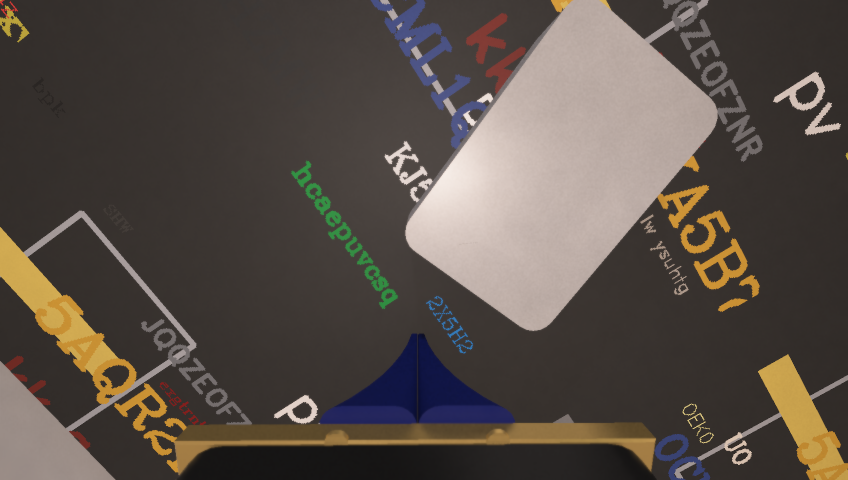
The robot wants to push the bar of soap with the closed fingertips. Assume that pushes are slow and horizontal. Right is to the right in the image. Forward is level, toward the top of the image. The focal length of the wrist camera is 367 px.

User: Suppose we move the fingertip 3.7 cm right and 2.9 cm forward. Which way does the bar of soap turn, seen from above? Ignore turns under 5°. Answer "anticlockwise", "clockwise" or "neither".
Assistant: anticlockwise
